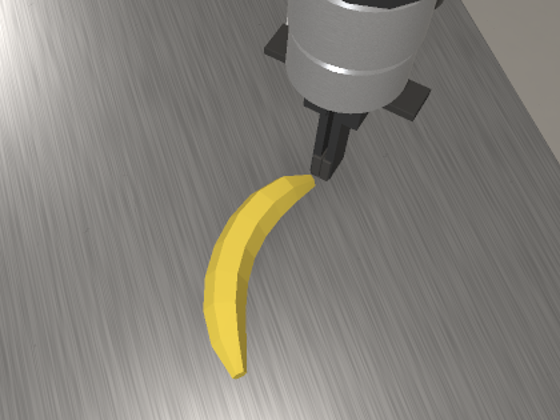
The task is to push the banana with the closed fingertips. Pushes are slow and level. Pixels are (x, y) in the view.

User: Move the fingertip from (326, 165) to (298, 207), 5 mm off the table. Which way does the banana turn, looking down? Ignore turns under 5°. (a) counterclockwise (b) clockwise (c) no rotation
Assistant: c
